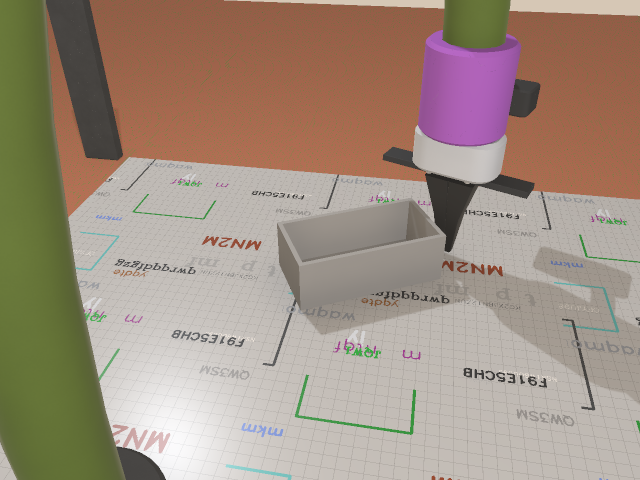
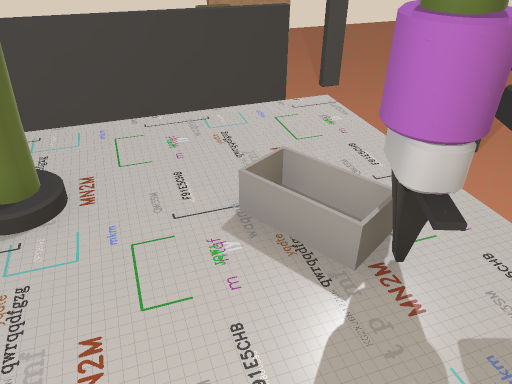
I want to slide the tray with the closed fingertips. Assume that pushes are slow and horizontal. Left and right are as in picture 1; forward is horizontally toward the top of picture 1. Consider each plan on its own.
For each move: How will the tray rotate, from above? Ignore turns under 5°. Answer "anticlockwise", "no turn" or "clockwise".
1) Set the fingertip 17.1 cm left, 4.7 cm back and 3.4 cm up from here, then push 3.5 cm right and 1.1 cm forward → no turn
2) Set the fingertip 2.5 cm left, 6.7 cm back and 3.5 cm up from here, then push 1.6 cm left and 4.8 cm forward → anticlockwise
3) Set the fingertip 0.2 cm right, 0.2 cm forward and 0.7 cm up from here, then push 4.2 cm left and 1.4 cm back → no turn
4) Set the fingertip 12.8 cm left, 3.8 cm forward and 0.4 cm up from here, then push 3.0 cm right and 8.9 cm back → anticlockwise
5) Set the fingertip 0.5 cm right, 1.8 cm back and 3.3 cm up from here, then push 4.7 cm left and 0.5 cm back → no turn
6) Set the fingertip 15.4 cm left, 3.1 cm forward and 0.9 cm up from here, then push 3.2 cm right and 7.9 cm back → anticlockwise
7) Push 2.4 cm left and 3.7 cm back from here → clockwise
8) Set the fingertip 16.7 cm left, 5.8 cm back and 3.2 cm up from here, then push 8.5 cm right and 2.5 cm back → anticlockwise
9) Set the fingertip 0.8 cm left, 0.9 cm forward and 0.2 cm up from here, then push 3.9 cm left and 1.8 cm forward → anticlockwise
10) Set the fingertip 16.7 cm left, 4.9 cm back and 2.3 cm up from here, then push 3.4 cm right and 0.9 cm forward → no turn
